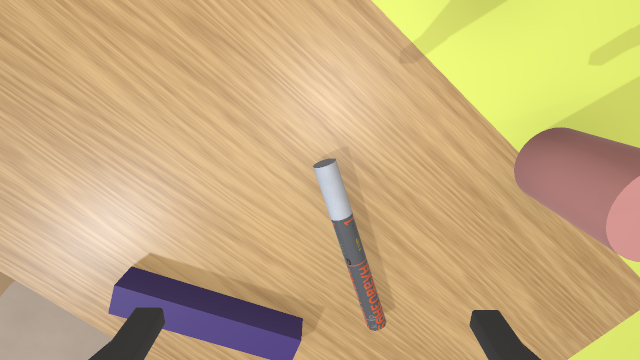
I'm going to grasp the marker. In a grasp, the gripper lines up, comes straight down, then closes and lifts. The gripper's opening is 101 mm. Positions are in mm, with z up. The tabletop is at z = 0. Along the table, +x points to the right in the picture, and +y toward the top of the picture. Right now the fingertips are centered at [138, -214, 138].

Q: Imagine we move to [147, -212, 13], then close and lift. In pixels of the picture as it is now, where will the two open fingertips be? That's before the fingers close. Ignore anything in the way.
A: [255, 181] and [406, 183]

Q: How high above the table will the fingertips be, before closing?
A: 13 mm

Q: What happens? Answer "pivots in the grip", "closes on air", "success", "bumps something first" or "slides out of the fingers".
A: slides out of the fingers

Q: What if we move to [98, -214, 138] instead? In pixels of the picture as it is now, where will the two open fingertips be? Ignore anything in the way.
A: [41, 315] and [347, 317]
